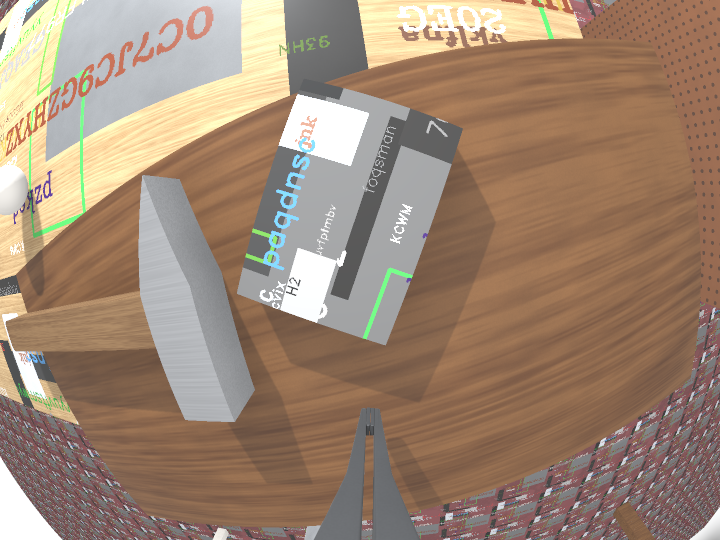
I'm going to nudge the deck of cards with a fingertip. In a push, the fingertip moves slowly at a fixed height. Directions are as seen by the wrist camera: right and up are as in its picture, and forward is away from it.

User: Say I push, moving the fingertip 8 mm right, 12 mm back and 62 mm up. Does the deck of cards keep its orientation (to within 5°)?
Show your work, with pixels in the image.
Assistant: The push goes from (370, 412) to (389, 293).
In the image, it goes mostly up.
The center of mass is at (346, 210).
The push's line passes right of the center of mass.
Pushing up, right of the center of mass, turns it counterclockwise.
Answer: No

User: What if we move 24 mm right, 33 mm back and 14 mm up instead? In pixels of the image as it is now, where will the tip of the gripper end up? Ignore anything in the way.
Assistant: (433, 415)

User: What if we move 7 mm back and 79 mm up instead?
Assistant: (371, 254)

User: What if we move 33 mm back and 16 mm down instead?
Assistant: (372, 476)
